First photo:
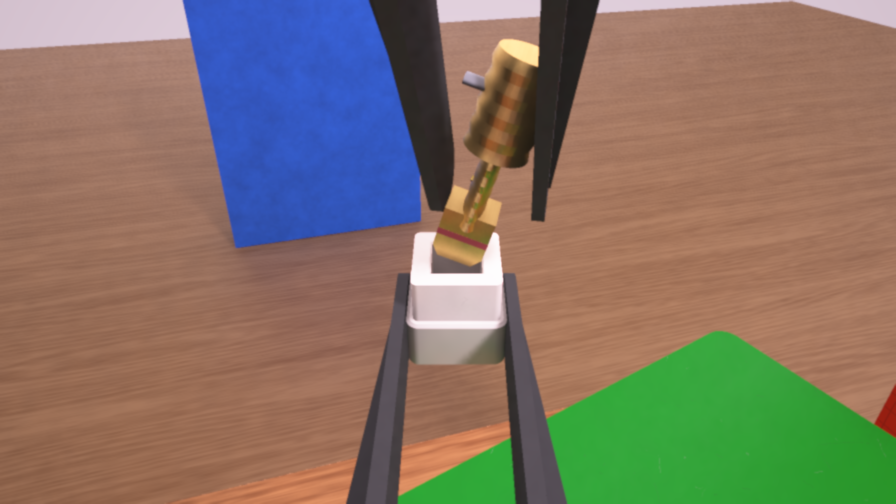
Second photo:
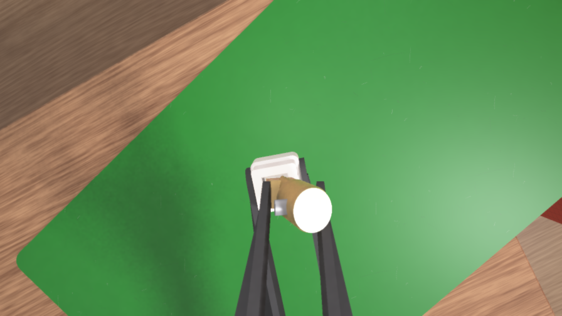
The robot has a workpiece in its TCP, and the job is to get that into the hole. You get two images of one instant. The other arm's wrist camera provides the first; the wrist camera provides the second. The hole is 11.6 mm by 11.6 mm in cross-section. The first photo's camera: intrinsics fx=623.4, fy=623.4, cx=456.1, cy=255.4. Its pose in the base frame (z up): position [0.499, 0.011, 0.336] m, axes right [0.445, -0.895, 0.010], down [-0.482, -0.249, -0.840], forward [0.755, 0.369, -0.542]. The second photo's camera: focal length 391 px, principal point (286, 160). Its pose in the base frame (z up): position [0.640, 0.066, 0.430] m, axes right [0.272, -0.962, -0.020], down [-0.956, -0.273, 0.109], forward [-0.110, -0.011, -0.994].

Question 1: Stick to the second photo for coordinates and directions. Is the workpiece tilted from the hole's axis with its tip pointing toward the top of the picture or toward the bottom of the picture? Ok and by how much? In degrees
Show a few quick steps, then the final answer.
Tip at (276, 189)
30 mm back along its center line: (297, 201)
If it were straight, that would be at (273, 209)
The difference has a component of 7.5 px toward the top of the picture
At about 2.62 px/mm, that's 7.5 / 2.62 = 2.9 mm
Its tail end leans asin(2.9 / 30) = 6° that way, so its tip points toward the bottom of the picture
=> 6° down

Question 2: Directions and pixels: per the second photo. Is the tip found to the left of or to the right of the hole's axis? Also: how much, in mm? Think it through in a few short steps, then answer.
Tip at (276, 189), hole at (277, 188)
Gap along the axis ≈ 1.7 mm
Pushed straight in, it lands at (277, 188)
Its miss has a component of 0.0 px right
Scale that way ≈ 2.24 px/mm
Offset = 0.0 / 2.24 = 0.0 mm
=> 0.0 mm

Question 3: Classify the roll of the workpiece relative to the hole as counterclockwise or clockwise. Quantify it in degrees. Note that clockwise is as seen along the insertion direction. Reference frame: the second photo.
10° clockwise

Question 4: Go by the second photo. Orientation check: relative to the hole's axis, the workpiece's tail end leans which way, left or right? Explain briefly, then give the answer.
Tip at (276, 189)
30 mm back along its center line: (297, 201)
If it were straight, that would be at (273, 209)
The difference has a component of 23.6 px right
At about 2.71 px/mm, that's 23.6 / 2.71 = 8.7 mm
Its tail end leans asin(8.7 / 30) = 17° that way, so its tip points left
=> Right

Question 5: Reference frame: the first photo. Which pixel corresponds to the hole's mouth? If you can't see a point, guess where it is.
(456, 257)

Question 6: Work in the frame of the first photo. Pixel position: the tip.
(456, 251)

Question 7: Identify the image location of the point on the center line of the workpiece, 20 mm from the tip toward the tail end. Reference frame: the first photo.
(485, 176)

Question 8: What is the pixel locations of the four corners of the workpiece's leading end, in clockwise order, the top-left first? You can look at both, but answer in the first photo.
(443, 237), (475, 249), (470, 266), (437, 254)

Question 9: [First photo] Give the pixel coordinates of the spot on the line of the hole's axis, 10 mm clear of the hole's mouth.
(456, 221)

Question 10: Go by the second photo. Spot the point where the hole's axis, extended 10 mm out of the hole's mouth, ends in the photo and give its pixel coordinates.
(276, 194)

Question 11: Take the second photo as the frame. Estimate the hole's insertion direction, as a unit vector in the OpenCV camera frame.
[0.02, -0.18, 0.98]

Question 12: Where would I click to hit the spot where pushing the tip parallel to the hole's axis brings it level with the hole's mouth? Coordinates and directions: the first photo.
(456, 257)

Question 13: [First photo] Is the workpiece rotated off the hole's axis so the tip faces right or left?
Left
